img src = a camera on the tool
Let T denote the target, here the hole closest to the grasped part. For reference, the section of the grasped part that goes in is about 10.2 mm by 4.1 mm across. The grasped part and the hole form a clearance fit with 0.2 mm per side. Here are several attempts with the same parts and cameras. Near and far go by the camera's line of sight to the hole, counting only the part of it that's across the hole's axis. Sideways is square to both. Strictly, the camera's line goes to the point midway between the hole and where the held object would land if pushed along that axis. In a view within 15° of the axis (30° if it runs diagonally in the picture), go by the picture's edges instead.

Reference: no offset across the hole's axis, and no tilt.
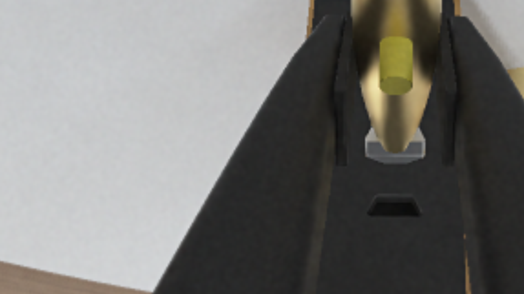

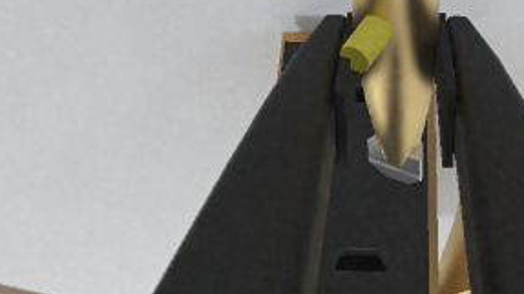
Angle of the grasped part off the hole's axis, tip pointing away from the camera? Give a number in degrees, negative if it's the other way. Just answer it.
-8.1
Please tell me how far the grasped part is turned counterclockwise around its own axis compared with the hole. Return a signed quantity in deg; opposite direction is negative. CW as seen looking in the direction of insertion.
-25.6
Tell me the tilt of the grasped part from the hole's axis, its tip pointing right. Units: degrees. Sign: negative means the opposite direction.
1.1

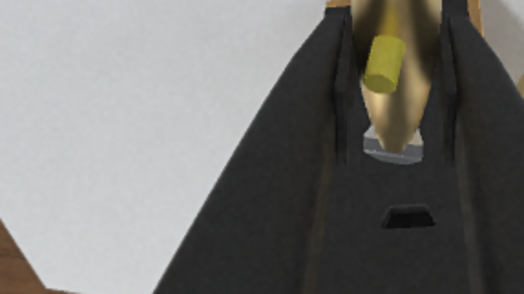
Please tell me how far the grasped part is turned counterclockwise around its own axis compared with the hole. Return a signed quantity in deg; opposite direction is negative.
-9.8
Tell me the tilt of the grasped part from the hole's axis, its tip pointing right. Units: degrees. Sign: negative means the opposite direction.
-8.9

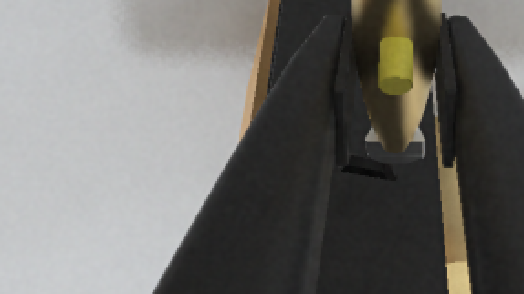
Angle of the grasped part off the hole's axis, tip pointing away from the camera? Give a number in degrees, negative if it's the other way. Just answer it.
17.4
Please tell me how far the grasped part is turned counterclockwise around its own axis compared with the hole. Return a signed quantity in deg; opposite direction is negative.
0.0
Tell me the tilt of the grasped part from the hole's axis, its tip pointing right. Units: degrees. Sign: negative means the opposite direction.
11.0

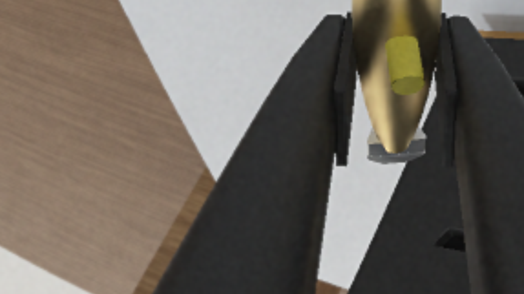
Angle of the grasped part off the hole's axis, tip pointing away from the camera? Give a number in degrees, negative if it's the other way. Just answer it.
15.3
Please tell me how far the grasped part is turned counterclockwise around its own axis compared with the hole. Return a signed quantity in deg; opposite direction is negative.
28.8
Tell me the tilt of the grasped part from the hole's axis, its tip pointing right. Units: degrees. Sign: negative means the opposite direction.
-15.7

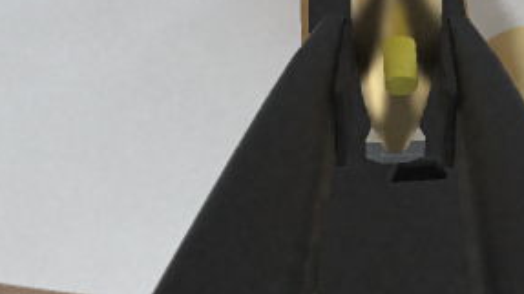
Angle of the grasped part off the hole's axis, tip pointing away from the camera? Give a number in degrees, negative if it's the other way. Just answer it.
0.0
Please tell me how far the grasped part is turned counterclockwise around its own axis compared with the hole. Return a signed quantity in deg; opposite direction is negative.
-1.4
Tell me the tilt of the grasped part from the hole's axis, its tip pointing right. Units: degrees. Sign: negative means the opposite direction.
0.0

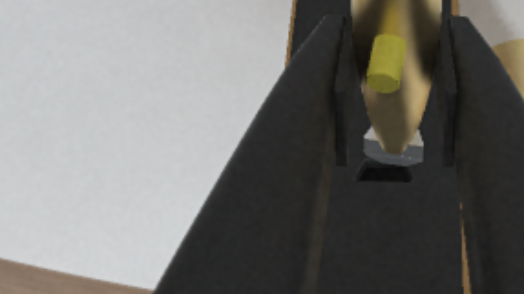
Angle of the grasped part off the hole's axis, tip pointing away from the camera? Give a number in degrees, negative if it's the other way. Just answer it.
0.0
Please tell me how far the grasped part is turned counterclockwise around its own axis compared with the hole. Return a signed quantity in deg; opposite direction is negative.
-8.0
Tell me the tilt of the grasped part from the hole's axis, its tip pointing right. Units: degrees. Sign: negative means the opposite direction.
0.0
